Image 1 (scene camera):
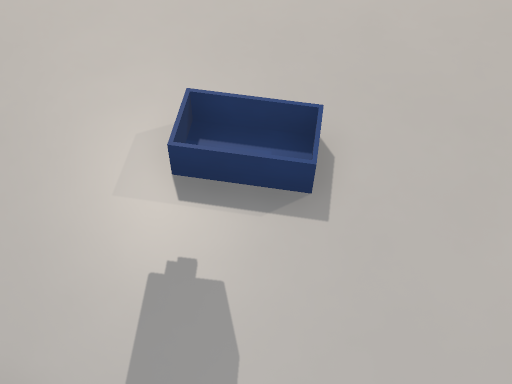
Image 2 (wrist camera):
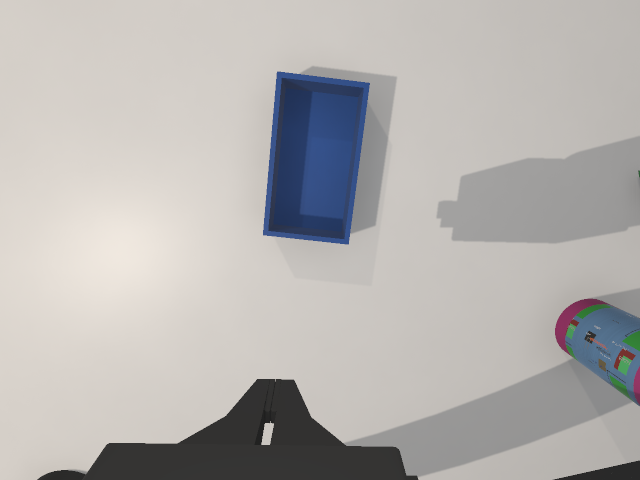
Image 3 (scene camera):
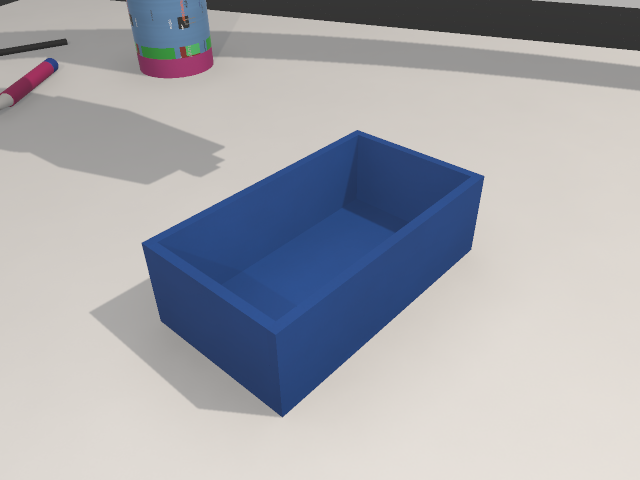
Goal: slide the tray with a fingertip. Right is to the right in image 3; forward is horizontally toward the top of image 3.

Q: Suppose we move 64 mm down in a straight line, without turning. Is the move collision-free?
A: Yes.
